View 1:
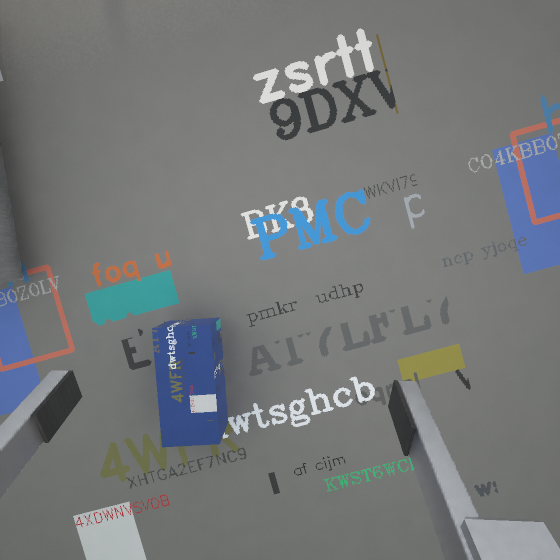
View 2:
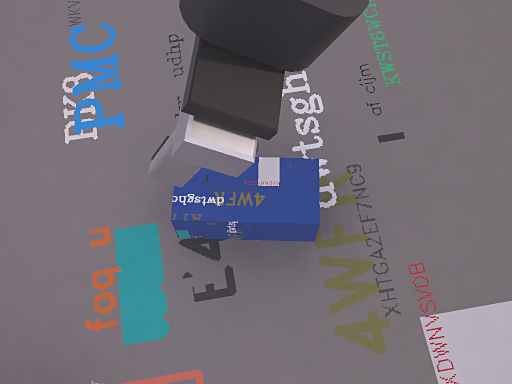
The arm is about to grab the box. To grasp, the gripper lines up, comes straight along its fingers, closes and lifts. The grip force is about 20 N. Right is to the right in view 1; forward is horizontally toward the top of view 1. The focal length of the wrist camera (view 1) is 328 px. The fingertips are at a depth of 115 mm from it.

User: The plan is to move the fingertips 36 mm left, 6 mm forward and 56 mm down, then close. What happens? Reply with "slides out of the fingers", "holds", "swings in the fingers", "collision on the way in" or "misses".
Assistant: misses

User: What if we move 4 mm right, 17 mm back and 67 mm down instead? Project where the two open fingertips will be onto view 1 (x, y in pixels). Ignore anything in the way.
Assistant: (162, 371) and (360, 377)

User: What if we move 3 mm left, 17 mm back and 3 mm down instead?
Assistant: (78, 424) and (379, 435)
